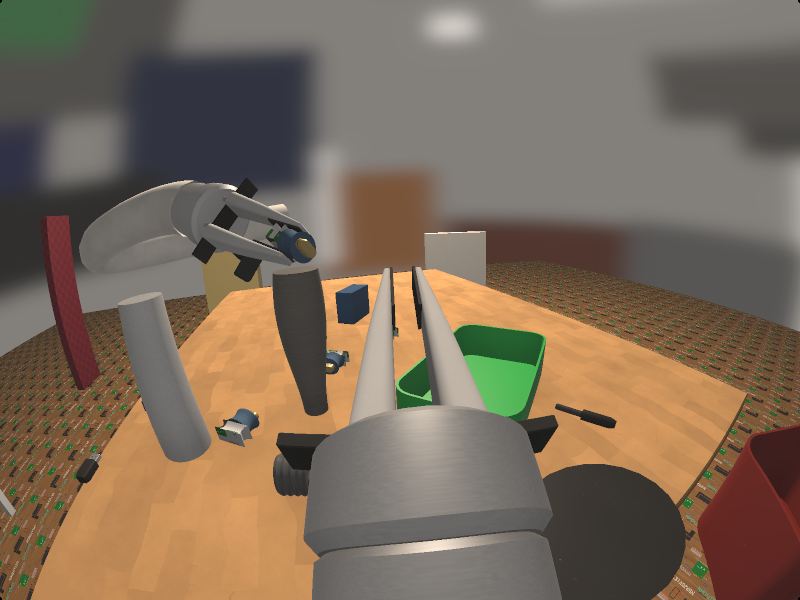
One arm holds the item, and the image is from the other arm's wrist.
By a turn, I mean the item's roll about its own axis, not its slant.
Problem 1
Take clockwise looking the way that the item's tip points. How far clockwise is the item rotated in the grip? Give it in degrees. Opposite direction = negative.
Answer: -5
